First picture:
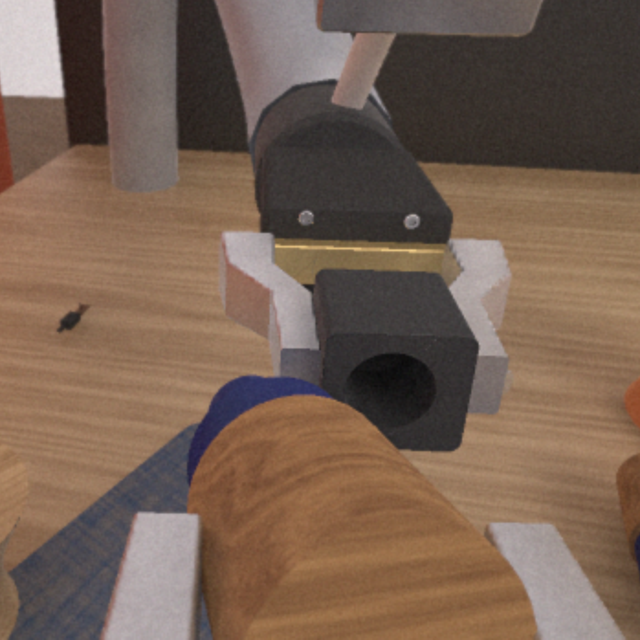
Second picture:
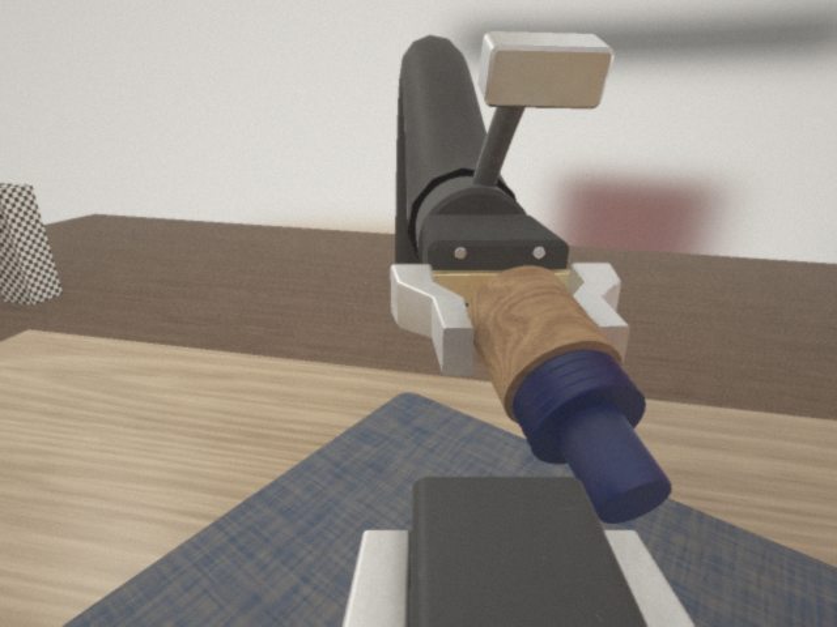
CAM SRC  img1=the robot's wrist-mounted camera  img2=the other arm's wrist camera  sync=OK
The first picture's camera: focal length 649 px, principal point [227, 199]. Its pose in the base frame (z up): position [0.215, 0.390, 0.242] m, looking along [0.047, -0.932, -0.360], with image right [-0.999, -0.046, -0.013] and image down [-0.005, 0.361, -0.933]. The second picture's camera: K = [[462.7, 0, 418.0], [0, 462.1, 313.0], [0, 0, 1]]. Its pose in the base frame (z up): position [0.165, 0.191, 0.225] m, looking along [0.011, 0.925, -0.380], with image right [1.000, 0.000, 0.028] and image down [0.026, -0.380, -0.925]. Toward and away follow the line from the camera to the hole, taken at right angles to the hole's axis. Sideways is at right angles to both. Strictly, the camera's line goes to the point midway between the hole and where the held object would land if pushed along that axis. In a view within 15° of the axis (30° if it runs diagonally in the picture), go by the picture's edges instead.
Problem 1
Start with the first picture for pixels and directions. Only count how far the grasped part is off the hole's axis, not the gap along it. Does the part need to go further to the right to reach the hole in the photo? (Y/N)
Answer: Y
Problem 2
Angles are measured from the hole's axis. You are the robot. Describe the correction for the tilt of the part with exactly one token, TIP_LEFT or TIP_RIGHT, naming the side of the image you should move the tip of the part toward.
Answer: TIP_RIGHT
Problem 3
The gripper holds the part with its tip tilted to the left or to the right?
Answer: The tip is tilted to the left.
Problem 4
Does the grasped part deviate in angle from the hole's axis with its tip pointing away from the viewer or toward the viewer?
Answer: Away
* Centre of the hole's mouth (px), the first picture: [390, 391]
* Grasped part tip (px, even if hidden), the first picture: [247, 414]
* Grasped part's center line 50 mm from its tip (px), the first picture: [323, 552]
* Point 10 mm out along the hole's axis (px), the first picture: [398, 421]
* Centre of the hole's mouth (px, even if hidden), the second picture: [500, 535]
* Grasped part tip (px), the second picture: [635, 503]
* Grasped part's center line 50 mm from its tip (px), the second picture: [542, 354]
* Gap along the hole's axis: 9 mm
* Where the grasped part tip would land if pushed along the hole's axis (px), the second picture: [655, 537]
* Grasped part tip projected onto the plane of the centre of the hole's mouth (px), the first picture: [248, 387]
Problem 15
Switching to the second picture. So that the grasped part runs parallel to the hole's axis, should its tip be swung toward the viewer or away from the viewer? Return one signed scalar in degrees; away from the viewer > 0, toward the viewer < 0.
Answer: -21
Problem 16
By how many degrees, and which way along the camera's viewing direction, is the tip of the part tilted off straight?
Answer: 21° away from the camera
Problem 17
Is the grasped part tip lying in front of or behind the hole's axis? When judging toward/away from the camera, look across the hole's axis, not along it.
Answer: Behind
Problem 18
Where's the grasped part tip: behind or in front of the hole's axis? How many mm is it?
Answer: Behind, 13 mm
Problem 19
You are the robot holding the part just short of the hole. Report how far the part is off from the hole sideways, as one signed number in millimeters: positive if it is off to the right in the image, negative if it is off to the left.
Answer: +30 mm
